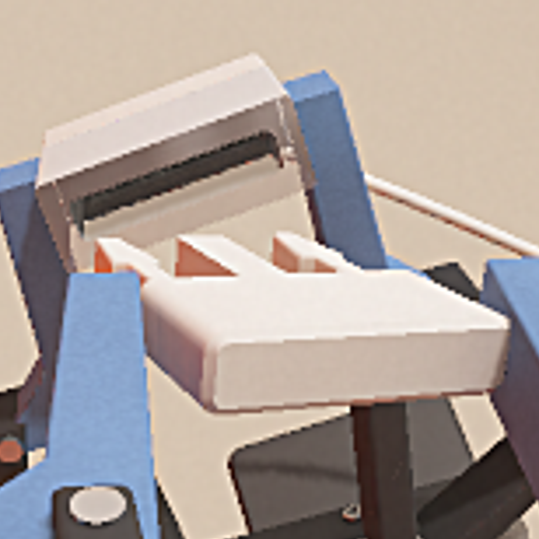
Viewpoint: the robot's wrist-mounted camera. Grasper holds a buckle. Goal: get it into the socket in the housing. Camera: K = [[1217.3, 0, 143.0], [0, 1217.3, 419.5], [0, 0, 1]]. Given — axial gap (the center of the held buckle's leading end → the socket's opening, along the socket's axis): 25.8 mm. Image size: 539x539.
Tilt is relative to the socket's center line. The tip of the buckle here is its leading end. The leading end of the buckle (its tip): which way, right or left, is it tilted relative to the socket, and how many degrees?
Left, 18°
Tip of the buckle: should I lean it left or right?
Right.
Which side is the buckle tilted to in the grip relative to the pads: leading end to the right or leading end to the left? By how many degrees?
Left, 18°
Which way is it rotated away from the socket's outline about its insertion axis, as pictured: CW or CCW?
CW
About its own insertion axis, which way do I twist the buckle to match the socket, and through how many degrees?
Counterclockwise, through 24 degrees.
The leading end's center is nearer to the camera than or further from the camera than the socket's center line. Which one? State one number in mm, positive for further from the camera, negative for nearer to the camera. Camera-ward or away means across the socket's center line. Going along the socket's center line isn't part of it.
3.0
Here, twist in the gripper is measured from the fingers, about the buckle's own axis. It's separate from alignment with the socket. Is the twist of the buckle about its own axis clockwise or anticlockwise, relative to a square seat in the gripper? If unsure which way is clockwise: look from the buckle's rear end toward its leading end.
Clockwise
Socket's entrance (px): (176, 187)
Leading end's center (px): (196, 256)
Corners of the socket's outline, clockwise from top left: (66, 203), (272, 128), (285, 170), (82, 243)
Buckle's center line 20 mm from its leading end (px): (260, 297)
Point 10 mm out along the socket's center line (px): (180, 204)
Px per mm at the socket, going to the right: 6.5
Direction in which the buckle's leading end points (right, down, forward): [-0.35, -0.36, 0.86]
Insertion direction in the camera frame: [-0.04, -0.43, 0.90]
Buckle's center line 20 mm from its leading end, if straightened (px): (209, 308)
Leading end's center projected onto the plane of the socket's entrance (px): (183, 204)
